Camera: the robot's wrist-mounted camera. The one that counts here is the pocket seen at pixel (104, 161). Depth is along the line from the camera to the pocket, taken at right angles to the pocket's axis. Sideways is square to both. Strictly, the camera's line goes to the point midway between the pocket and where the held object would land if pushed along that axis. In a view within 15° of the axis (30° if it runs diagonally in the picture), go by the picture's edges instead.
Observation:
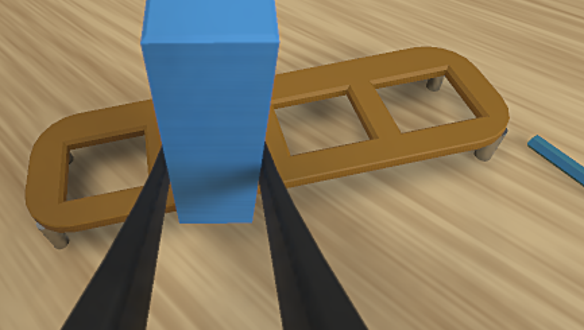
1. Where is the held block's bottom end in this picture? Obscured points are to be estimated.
[215, 198]

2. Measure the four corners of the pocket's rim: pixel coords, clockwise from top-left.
[65, 143], [143, 127], [148, 182], [61, 200]

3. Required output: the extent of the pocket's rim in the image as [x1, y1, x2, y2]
[61, 127, 148, 200]

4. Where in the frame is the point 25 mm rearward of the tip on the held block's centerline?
[214, 154]

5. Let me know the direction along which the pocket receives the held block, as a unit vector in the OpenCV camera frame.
[0.10, 0.65, 0.75]

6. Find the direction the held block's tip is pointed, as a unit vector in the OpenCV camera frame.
[0.01, 0.58, 0.82]

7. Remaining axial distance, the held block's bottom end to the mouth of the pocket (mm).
1.7 mm

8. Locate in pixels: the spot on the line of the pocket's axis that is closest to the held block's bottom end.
[103, 158]

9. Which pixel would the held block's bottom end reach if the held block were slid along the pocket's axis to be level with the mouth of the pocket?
[216, 201]

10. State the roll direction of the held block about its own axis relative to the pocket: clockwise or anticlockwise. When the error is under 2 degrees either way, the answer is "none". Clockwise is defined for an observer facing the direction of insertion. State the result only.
clockwise

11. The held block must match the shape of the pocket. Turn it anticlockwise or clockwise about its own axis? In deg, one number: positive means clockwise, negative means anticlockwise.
-10

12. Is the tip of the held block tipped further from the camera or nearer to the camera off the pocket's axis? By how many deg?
further, 7 degrees

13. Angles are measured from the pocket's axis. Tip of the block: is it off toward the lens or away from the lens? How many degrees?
Away from the lens, 7°

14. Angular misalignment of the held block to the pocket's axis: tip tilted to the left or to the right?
left

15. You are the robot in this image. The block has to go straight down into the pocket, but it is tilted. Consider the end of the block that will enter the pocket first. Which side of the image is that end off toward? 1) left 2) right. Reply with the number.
1

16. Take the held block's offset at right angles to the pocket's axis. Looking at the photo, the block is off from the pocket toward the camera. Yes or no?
Yes

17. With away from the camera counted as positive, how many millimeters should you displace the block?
28.1 mm

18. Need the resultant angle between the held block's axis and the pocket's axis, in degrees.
8 degrees
